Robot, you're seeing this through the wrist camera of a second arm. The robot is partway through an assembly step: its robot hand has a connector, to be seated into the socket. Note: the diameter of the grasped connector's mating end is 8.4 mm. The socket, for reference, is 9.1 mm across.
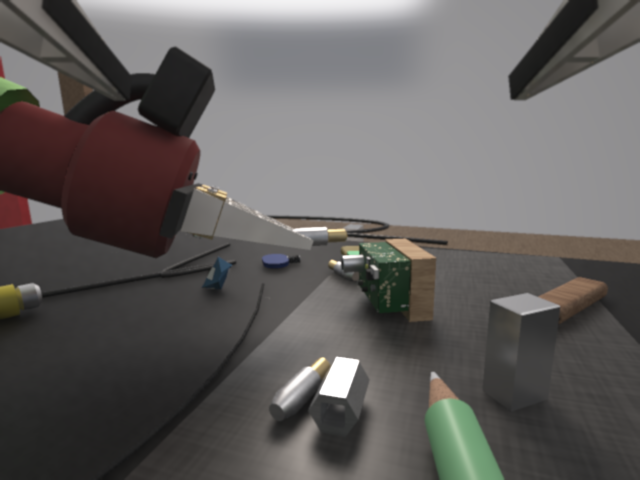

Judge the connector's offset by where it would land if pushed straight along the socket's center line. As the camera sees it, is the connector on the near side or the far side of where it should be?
the near side
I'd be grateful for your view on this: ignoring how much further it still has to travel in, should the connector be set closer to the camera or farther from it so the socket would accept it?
farther
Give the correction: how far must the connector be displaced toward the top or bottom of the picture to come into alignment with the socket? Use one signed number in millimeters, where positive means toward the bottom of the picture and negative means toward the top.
+20.2 mm
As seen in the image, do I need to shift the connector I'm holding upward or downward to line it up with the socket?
downward
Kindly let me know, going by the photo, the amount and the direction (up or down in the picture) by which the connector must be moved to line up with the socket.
Down, 20.2 mm
